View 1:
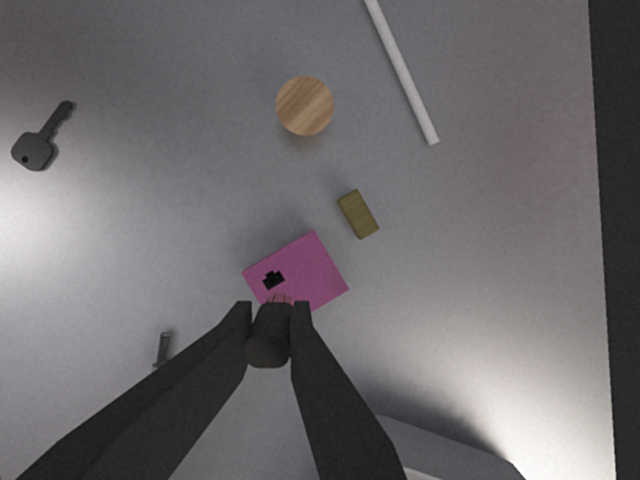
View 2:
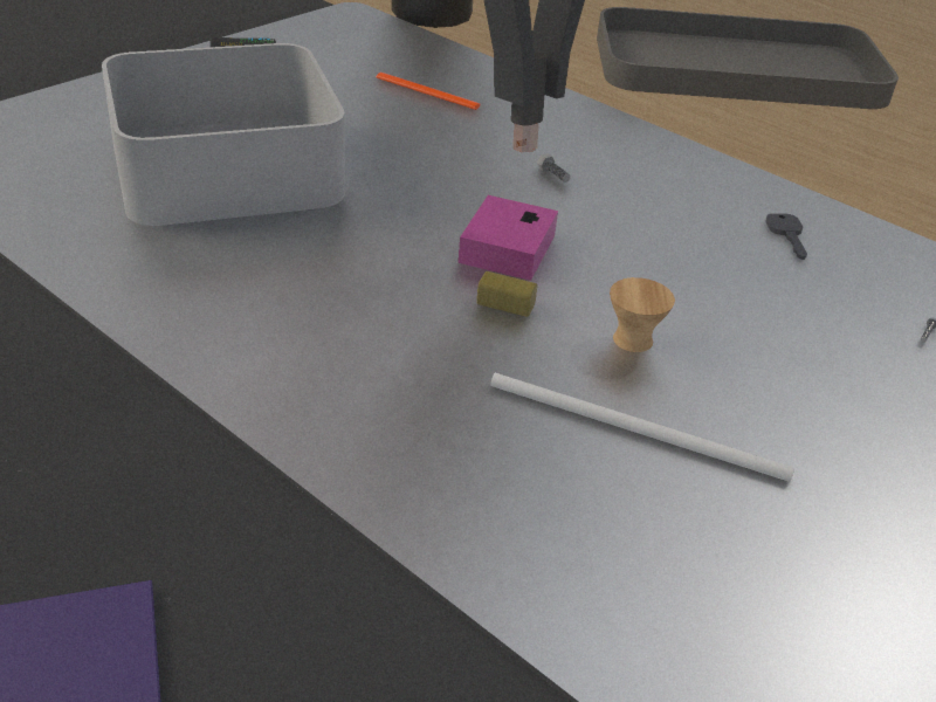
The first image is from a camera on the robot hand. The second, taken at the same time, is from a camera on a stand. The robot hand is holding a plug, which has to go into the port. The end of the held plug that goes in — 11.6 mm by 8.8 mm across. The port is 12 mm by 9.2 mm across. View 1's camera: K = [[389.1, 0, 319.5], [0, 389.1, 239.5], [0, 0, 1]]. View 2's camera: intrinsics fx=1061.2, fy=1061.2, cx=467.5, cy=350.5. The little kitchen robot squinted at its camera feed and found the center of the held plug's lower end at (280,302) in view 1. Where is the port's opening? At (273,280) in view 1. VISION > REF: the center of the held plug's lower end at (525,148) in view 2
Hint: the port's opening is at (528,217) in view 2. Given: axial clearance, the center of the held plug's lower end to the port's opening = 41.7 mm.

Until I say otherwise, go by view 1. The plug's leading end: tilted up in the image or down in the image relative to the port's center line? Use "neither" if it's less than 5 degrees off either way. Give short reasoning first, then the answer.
Leading end at (280,302)
30 mm back along its center line: (273,329)
If it were straight, that would be at (277,320)
The difference has a component of 9.3 px down in the image
At about 2.42 px/mm, that's 9.3 / 2.42 = 3.8 mm
Its rear end leans asin(3.8 / 30) = 7° that way, so its leading end points up in the image
Final answer: up
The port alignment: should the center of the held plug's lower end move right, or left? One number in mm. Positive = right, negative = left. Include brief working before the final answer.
Leading end at (280,302), port at (273,280)
Gap along the axis ≈ 41.7 mm
Pushed straight in, it lands at (283,285)
Its miss has a component of 9.5 px right
Scale that way ≈ 1.71 px/mm
Offset = 9.5 / 1.71 = 5.6 mm
Final answer: -5.6
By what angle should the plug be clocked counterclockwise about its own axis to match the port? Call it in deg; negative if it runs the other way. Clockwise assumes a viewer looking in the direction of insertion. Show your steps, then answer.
Across its leading end, its midline runs from (268,302) to (292,302)
Matched to the port, that would run from (270,308) to (290,297)
So it's rolled about 30° clockwise
Final answer: 30
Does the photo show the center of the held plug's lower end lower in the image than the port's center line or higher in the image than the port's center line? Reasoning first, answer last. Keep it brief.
Leading end at (280,302), port at (273,280)
Gap along the axis ≈ 41.7 mm
Pushed straight in, it lands at (283,285)
Its miss has a component of 5.6 px down in the image
Scale that way ≈ 1.68 px/mm
Offset = 5.6 / 1.68 = 3.3 mm
Final answer: lower
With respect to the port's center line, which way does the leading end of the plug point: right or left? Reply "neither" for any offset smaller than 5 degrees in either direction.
neither
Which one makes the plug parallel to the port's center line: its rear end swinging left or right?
right
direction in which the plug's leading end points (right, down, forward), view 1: [0.00, -0.21, 0.98]
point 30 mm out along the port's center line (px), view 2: (534,168)
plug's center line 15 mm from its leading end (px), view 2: (526,121)
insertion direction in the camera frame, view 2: [-0.07, 0.79, 0.61]
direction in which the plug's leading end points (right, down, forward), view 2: [-0.03, 0.87, 0.50]
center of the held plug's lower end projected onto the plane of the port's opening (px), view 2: (517,217)
